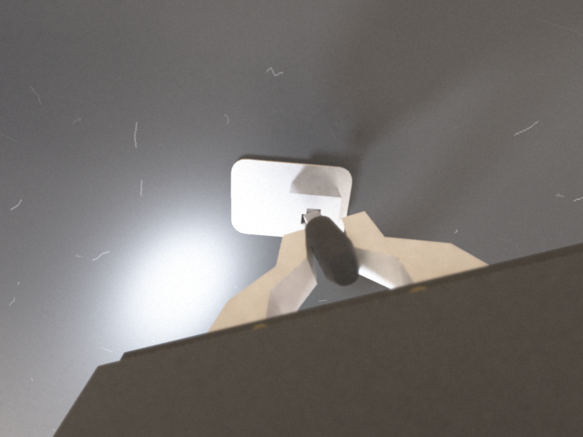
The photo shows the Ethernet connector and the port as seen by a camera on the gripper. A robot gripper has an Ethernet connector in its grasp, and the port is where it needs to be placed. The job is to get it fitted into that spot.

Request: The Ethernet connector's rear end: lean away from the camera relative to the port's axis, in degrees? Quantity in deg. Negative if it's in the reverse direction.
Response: -5

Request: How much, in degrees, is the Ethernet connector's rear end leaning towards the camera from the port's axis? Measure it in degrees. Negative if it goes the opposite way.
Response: +5

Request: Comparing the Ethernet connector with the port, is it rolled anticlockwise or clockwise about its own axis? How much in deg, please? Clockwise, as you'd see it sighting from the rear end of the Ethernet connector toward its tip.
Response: Anticlockwise, 23°

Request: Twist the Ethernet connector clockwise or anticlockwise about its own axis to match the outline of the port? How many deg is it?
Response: Clockwise, 23°

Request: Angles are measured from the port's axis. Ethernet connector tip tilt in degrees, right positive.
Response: -10

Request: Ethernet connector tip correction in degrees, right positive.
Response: 10

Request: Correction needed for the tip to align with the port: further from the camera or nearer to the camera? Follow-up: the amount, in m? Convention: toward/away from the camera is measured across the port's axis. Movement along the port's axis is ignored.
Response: Further, 0.0049 m

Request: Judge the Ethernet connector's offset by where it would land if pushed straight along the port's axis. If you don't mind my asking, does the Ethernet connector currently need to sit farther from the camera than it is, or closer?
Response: farther
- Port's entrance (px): [312, 220]
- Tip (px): [314, 224]
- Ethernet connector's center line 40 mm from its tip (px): [341, 263]
